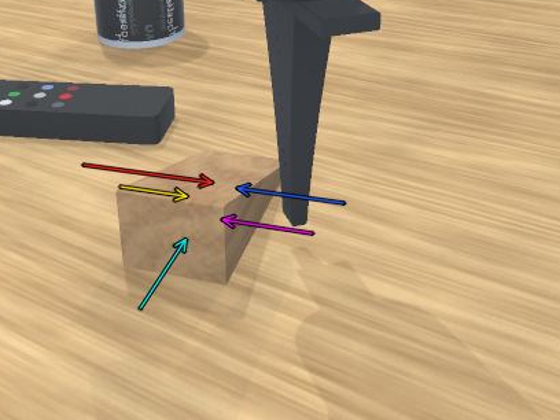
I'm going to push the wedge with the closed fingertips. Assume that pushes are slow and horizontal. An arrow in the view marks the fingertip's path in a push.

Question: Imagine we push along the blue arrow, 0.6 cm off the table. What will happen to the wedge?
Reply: It slides, and turns counterclockwise by about 20° (seen from above).
